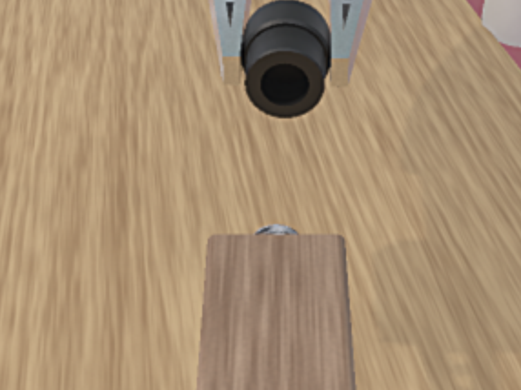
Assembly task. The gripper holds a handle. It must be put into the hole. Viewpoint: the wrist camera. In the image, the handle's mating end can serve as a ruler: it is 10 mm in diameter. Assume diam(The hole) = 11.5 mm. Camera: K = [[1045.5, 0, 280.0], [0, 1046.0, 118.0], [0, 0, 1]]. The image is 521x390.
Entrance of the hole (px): (284, 85)
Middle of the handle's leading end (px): (276, 244)
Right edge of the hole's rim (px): (309, 86)
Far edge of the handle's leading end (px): (275, 264)
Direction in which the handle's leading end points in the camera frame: [0.00, -0.55, 0.83]
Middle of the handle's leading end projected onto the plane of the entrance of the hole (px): (285, 68)

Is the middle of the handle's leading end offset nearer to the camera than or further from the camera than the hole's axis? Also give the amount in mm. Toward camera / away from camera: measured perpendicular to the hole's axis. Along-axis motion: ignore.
Nearer, 4.5 mm

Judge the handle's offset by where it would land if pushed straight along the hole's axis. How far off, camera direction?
4.5 mm too close to the camera.

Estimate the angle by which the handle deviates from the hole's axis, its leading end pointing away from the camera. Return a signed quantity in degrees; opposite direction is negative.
-2
